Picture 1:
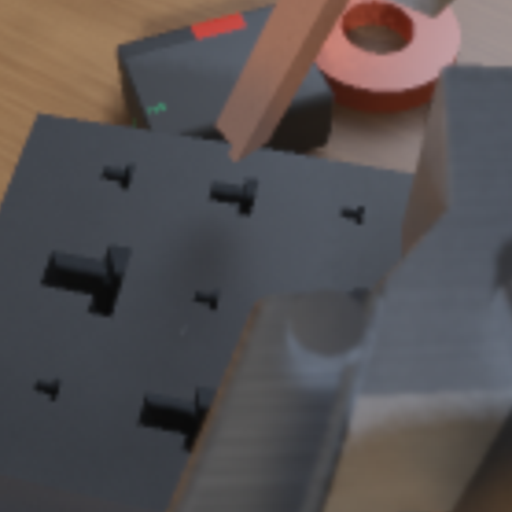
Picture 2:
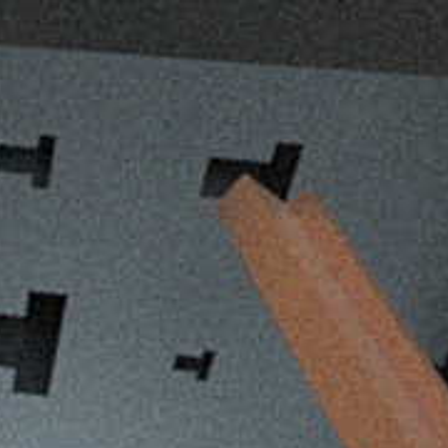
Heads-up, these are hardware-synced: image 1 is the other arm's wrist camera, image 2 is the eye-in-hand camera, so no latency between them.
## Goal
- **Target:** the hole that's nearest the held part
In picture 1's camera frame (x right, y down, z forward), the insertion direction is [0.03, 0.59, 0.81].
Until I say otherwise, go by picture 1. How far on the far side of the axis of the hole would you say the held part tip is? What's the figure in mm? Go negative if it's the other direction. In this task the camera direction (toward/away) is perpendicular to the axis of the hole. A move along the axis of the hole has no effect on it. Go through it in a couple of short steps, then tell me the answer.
Picture 1: leading end at (236, 138), hole at (232, 194)
Picture 2: leading end at (255, 208), hole at (247, 180)
Let g be the gap along the axis, d the offset away from picture 1's camera, and s the offset to the right in picture 1
s ≈ 0.7 mm
In picture 1 it looks 10.0 mm out along the axis: 0.56 g + 0.83 d = 10.0
In picture 2 it looks 2.5 mm out along the axis: 0.47 g - 0.88 d + 0.02 s = 2.5
Solving: g = 12.3 mm, d = 3.7 mm
Final answer: 3.7
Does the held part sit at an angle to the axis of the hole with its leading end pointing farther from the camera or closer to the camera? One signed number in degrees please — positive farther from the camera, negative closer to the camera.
3
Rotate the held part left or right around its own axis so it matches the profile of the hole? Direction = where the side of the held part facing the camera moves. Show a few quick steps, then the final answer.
Across its leading end, its midline runs from (223, 124) to (248, 152)
Matched to the hole, that would run from (218, 132) to (253, 144)
So it's rolled about 35° left
Final answer: Right
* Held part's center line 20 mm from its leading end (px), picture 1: (271, 72)
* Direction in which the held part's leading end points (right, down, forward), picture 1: [-0.27, 0.52, 0.81]
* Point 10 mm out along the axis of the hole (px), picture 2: (245, 231)
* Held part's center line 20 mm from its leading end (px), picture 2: (328, 330)
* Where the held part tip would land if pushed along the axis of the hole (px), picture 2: (256, 145)
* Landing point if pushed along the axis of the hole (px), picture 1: (236, 178)
